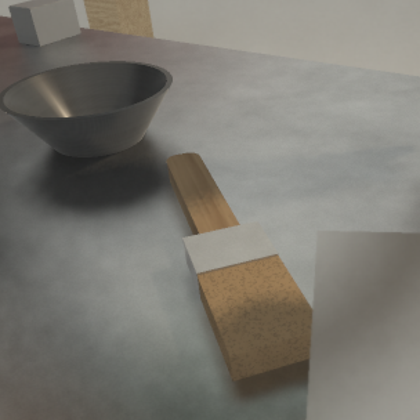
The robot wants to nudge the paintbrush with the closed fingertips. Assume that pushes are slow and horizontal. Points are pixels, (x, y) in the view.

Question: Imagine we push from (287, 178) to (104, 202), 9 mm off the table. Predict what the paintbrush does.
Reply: It slides, and turns counterclockwise by about 35° (seen from above).

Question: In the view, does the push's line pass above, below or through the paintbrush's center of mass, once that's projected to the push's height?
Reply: Above it

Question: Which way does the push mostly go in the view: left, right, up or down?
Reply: left
